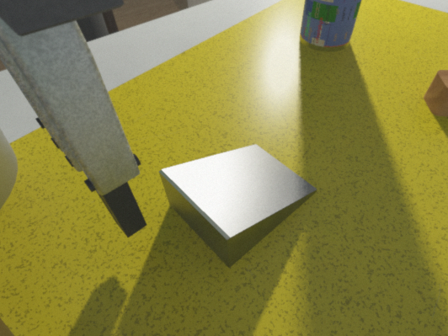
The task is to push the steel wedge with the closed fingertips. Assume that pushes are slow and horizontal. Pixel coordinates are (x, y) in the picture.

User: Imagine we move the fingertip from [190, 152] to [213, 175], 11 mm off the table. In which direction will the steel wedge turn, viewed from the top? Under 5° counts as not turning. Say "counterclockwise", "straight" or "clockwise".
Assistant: straight
